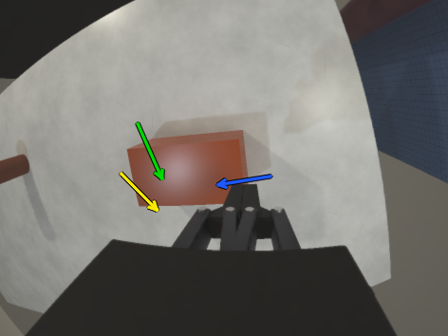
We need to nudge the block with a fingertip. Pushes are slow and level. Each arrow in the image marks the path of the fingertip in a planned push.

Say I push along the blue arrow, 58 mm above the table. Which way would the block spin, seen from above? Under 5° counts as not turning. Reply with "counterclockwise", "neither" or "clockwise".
clockwise
